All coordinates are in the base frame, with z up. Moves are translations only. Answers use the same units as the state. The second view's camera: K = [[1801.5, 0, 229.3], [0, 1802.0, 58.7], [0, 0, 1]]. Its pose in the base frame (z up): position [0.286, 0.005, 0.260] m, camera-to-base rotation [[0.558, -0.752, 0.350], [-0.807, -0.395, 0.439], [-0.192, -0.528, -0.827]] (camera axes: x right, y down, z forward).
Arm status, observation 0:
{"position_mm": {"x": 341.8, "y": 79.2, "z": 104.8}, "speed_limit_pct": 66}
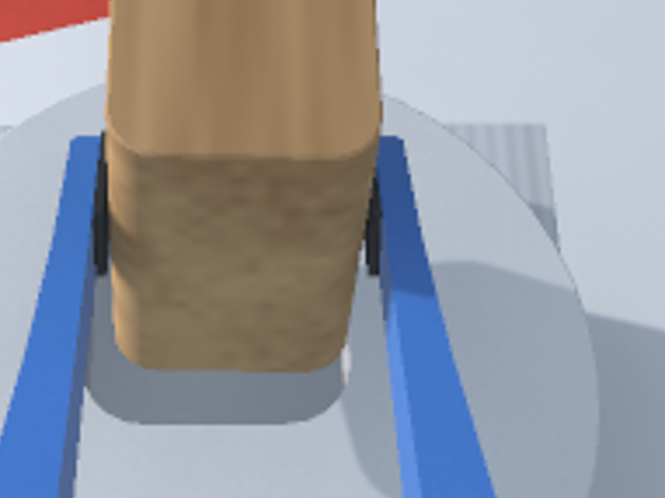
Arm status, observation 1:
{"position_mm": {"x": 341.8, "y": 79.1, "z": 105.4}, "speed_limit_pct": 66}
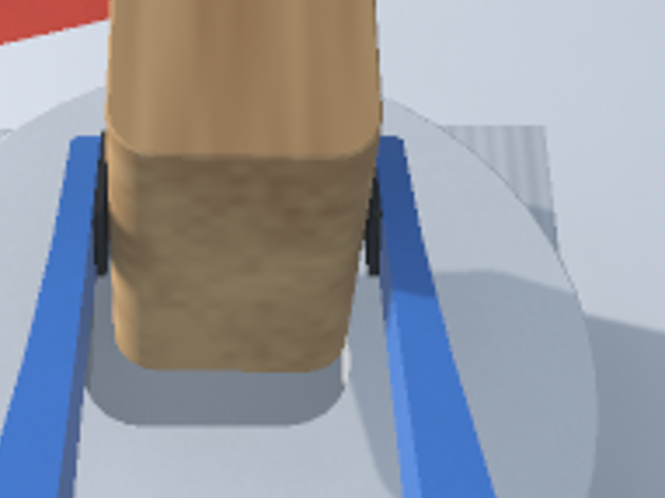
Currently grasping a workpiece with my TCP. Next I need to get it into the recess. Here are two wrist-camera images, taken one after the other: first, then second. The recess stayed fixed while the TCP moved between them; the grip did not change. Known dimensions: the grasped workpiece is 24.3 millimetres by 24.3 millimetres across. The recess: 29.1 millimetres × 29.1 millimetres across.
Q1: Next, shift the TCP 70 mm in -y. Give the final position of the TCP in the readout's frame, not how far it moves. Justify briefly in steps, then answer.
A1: Now at {"x": 341.8, "y": 79.1, "z": 105.4}
Move by {"x": 0.0, "y": -70.0, "z": 0.0}
x: 341.8 + 0.0 = 341.8
y: 79.1 - 70.0 = 9.1
z: 105.4 + 0.0 = 105.4
Answer: {"x": 341.8, "y": 9.1, "z": 105.4}
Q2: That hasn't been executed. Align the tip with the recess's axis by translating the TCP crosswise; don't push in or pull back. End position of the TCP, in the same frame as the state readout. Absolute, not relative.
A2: {"x": 341.0, "y": 80.6, "z": 105.7}
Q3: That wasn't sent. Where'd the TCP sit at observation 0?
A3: {"x": 341.8, "y": 79.2, "z": 104.8}
